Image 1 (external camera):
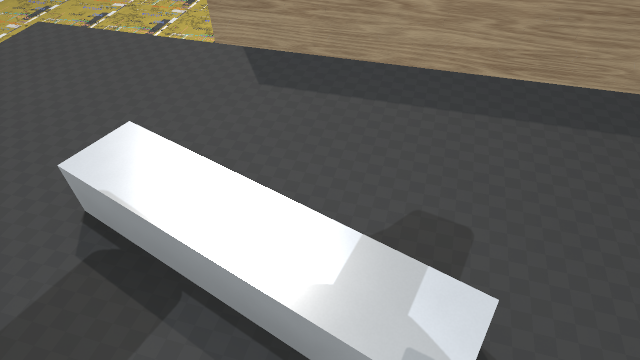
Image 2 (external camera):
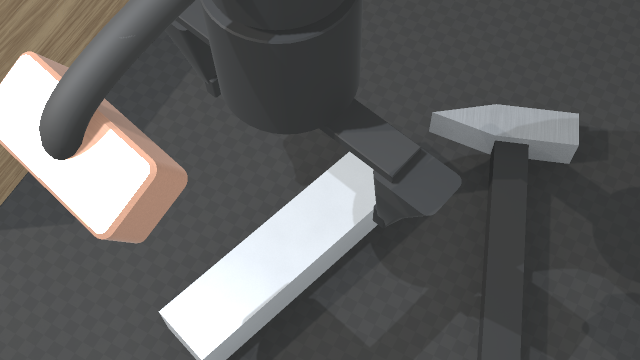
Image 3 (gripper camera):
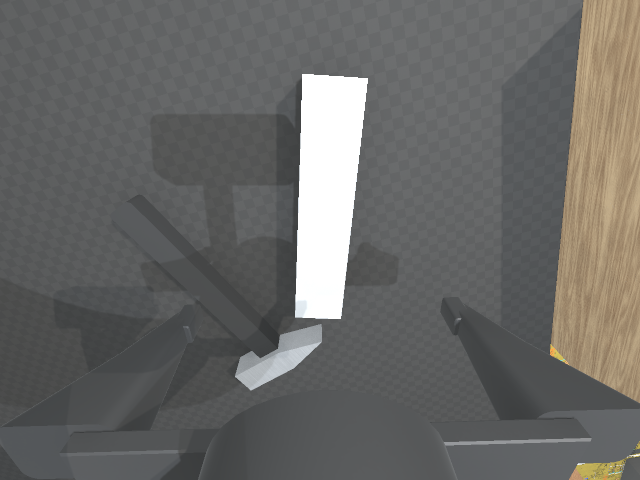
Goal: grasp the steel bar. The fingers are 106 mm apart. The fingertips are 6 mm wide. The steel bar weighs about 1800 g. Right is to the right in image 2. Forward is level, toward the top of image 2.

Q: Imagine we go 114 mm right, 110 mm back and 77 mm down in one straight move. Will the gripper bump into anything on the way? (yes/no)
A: no
